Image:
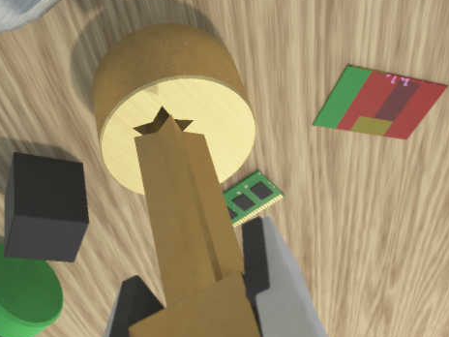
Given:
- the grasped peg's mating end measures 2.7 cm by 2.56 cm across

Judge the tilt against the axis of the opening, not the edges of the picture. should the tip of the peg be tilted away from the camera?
no
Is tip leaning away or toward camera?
away
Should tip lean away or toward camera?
toward
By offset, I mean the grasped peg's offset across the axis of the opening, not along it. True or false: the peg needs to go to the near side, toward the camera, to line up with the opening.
False
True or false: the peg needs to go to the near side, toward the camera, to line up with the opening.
False
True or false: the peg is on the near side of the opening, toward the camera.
True
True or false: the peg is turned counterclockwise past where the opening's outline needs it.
False
